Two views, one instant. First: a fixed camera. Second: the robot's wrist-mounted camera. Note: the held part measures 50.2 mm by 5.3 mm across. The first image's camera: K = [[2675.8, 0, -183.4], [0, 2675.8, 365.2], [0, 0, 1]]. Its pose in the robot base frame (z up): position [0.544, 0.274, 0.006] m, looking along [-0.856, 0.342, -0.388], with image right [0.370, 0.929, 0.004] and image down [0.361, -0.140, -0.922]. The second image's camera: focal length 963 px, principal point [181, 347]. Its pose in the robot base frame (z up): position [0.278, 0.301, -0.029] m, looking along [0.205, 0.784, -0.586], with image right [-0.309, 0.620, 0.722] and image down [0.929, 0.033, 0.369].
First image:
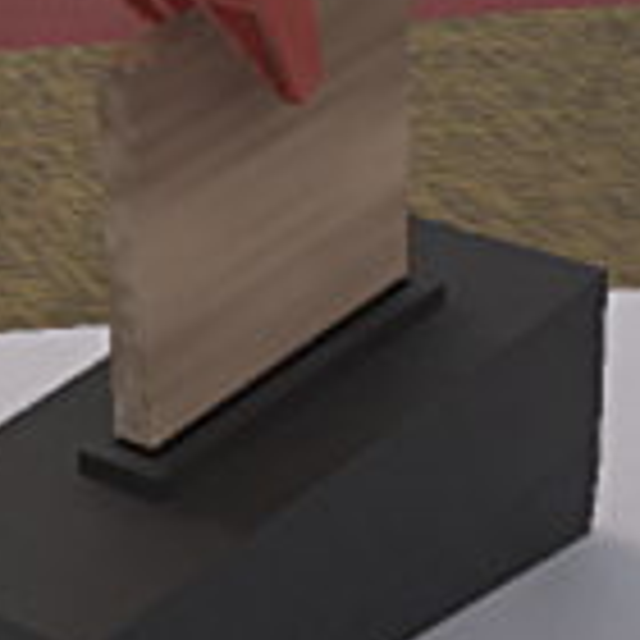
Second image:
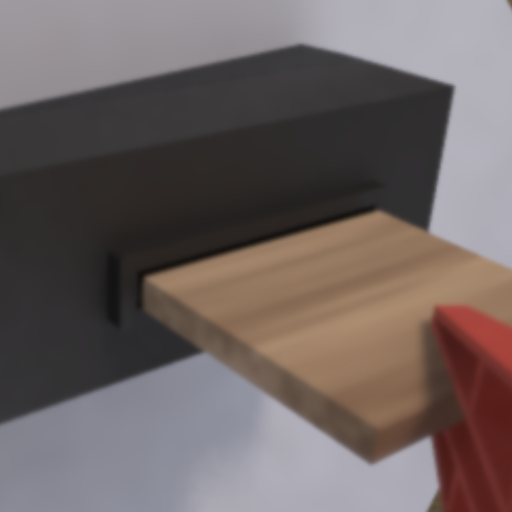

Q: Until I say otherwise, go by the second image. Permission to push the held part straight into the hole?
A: Yes. It's lined up and straight, so push it straight in.
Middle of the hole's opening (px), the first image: [269, 359]
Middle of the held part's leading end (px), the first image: [267, 351]
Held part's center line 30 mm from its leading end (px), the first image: [261, 121]
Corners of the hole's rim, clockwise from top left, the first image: [112, 443], [371, 269], [413, 281], [154, 459]
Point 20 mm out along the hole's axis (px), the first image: [264, 208]
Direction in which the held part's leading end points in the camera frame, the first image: [0.10, 0.87, 0.49]
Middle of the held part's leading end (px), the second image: [269, 255]
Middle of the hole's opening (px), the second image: [266, 253]
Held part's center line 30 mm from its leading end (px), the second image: [411, 331]
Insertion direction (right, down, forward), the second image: [-0.61, -0.42, 0.68]
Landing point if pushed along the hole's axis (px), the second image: [264, 253]
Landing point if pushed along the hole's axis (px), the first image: [267, 360]
